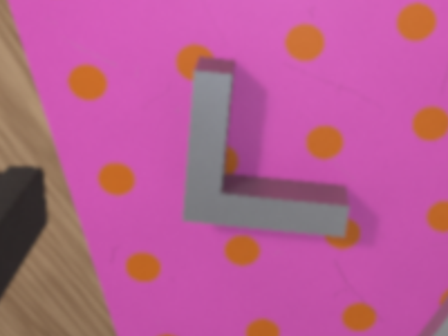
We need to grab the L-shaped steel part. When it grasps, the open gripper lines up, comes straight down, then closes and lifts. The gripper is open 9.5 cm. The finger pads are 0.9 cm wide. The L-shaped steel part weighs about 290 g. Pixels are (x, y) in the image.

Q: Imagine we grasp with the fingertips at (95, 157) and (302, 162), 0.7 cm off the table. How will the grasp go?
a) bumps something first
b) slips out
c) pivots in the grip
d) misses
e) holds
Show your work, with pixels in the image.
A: Way in: clear.
The fingers overlap it by 1.1 cm from their tips.
Width at the pads: 1.6 cm
Once gripped, the pads press on it head-on.
Weight: about 290 g
Center of mass: (242, 169), 1.6 cm horizontally from the middle of where it's gripped
The pads can hold that.
Answer: e
